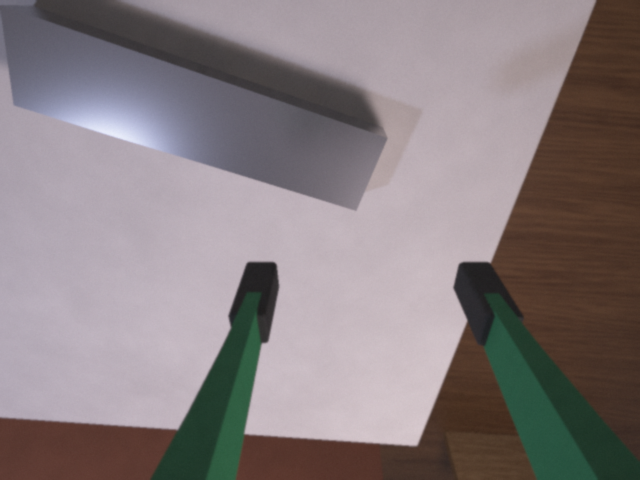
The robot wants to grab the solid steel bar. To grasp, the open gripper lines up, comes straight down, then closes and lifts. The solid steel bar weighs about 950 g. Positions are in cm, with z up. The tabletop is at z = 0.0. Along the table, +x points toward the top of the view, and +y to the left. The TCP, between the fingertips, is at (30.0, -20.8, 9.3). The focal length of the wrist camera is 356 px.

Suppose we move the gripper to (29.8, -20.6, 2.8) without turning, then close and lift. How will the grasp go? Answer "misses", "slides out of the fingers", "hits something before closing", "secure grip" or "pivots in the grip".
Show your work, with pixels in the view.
Open fingertips: (291, 192) and (408, 192)
Their height above the table: 2.8 cm
Way in: clear.
Between the pads: nothing. They close 1.0 cm short of it.
Answer: misses

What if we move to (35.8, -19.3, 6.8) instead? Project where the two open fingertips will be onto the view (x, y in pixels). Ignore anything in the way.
(224, 60) and (416, 56)

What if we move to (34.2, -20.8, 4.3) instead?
(289, 101) and (438, 98)
